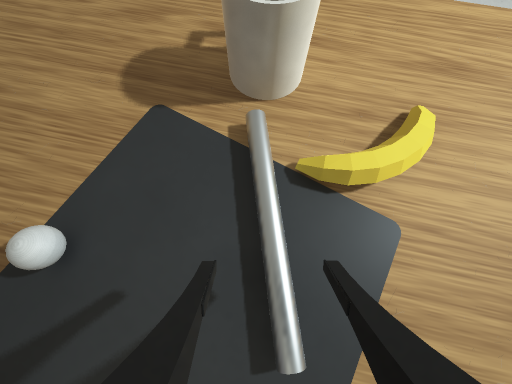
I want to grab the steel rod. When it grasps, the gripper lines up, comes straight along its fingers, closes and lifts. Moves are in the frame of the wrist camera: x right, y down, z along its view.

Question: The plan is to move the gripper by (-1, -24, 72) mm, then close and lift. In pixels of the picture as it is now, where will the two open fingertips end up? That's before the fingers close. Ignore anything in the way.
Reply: (229, 212) and (298, 212)

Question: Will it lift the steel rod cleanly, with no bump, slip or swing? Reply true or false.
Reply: true
